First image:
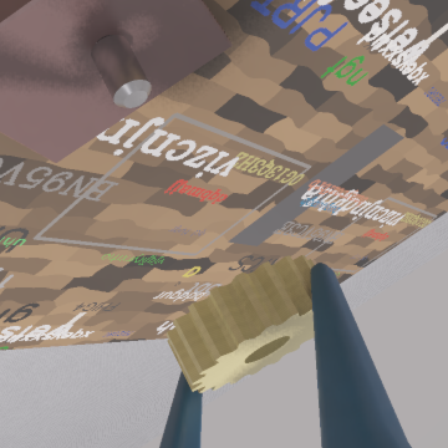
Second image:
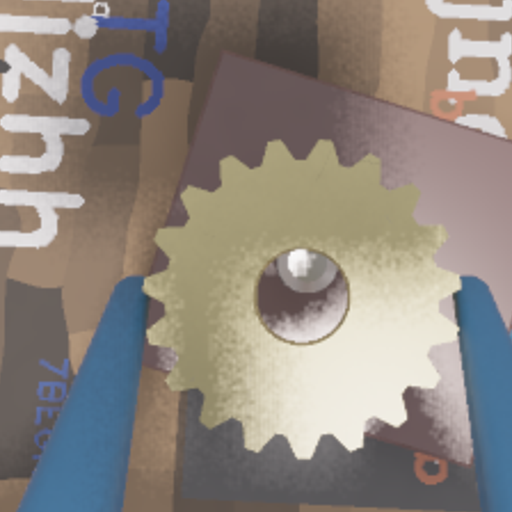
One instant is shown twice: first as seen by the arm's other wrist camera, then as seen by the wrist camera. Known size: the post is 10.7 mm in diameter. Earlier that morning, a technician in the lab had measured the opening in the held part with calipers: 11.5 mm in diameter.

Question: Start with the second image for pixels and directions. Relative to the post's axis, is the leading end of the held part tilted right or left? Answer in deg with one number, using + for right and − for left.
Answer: 2

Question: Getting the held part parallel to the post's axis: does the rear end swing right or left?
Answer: right

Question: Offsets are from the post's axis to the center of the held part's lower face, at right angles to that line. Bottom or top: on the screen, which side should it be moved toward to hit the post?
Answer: top

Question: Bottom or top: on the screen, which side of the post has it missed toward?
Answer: bottom

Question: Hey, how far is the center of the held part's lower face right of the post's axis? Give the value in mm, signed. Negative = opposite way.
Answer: -3

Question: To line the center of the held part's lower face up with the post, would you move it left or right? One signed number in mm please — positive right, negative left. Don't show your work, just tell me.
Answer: 3

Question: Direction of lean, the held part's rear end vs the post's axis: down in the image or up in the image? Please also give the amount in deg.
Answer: 0°
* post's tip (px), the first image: (135, 99)
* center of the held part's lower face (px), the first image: (240, 301)
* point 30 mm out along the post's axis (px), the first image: (183, 191)
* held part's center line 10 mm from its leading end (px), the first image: (261, 339)
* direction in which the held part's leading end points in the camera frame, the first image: [-0.47, -0.82, 0.33]
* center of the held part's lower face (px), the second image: (301, 295)
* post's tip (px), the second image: (308, 262)
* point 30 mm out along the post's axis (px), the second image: (314, 259)
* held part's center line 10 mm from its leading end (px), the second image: (301, 296)
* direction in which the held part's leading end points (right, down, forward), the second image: [0.00, 0.10, 0.99]
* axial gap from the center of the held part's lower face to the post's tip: 64 mm
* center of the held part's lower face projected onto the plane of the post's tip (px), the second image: (290, 292)
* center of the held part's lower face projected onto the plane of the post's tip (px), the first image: (129, 87)

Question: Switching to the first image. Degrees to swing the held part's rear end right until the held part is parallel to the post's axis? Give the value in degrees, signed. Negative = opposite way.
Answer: -2

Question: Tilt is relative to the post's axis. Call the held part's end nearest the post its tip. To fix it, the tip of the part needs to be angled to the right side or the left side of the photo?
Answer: It needs to be angled to the right side.
